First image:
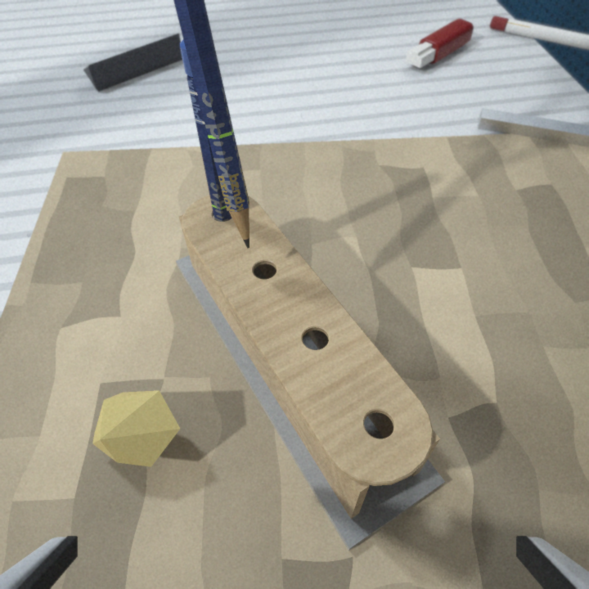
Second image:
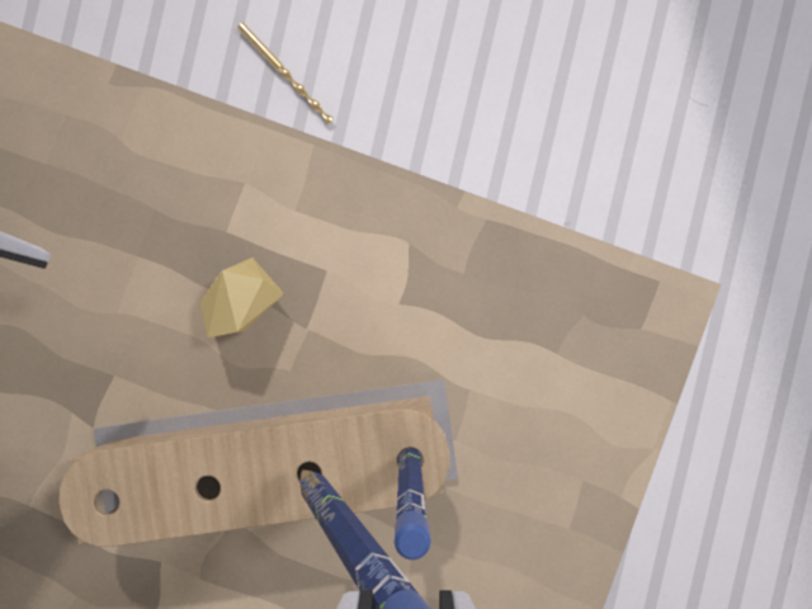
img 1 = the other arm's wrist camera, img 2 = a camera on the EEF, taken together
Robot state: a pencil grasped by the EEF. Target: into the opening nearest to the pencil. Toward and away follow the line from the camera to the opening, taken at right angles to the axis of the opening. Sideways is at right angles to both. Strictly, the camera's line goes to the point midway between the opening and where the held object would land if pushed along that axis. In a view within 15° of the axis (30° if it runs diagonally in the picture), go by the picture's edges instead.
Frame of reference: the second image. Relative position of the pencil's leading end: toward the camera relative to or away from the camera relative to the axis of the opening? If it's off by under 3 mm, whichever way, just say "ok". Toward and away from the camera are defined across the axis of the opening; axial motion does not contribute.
toward
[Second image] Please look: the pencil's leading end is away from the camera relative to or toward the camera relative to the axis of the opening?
toward
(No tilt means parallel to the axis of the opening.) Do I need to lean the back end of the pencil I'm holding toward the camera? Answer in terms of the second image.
No.
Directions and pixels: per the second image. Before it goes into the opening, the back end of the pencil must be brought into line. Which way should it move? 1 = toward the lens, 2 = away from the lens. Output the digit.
2
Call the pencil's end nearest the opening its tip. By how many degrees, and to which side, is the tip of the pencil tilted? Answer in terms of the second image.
17° to the left
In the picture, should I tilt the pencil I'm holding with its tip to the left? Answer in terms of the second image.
No
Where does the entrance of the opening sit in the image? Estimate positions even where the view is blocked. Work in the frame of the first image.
x=264, y=269
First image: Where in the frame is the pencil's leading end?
x=248, y=247
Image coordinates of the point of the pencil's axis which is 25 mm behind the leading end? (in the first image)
x=230, y=174
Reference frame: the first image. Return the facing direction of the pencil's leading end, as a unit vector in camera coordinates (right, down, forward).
[0.15, 0.82, 0.56]
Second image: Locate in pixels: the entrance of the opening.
x=308, y=474
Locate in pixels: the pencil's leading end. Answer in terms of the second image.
x=302, y=471
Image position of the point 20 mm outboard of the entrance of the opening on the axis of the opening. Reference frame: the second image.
x=297, y=494
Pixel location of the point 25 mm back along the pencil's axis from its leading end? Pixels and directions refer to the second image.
x=320, y=496
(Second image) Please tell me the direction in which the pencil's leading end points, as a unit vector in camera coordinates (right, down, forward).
[-0.35, 0.01, 0.94]
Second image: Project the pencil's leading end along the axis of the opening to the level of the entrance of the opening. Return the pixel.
x=309, y=459
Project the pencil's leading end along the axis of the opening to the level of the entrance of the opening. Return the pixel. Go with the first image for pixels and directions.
x=251, y=272
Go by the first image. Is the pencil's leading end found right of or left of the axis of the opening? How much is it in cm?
0.5 cm left
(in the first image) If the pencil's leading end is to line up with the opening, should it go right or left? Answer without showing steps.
right
